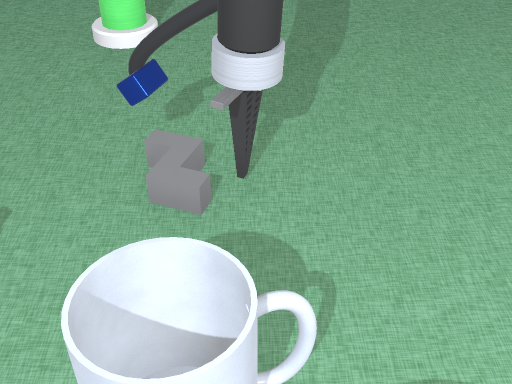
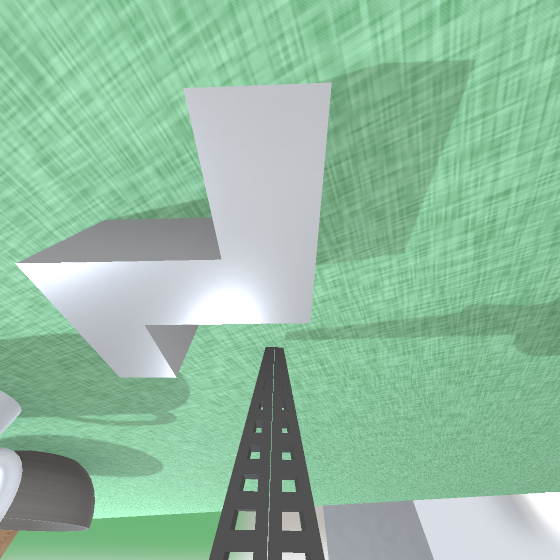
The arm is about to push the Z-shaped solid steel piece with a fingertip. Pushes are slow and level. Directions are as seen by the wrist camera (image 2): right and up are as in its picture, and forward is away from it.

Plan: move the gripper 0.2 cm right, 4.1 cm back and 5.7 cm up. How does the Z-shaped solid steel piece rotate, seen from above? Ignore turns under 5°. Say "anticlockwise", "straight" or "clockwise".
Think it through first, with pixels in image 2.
The push goes from (274, 350) to (278, 207).
In image 2, it goes mostly up.
The center of mass is at (197, 266). Projected to the push's height, it's at (204, 255).
The push's line passes right of the center of mass.
Pushing up, right of the center of mass, turns it counterclockwise.
Answer: anticlockwise

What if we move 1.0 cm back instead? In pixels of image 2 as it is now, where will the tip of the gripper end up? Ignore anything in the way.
(273, 358)

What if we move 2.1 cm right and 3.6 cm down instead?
(315, 421)

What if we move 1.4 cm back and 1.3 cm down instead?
(273, 392)
